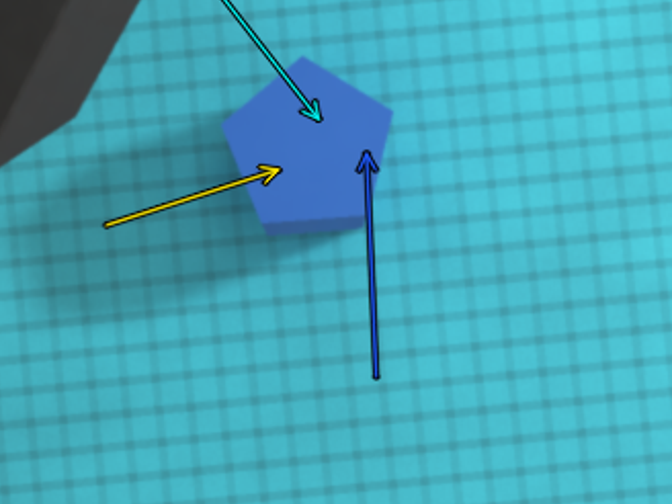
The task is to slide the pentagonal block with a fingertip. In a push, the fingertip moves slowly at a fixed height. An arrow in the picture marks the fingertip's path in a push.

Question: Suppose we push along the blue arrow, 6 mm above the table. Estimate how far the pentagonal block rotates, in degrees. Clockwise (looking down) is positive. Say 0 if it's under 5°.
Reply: -25
